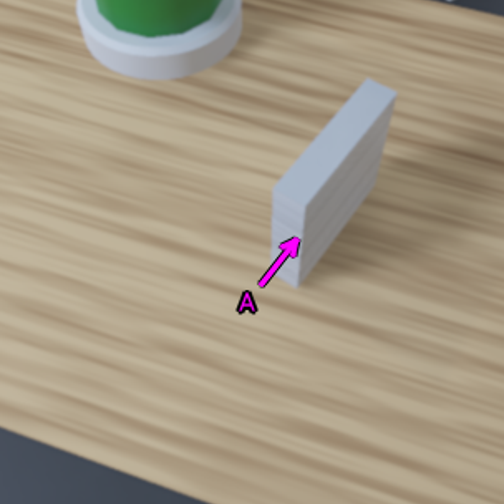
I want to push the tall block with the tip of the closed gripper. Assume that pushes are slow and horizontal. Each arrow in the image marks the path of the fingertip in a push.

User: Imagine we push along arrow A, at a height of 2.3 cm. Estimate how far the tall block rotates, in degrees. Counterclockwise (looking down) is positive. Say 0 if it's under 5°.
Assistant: 0
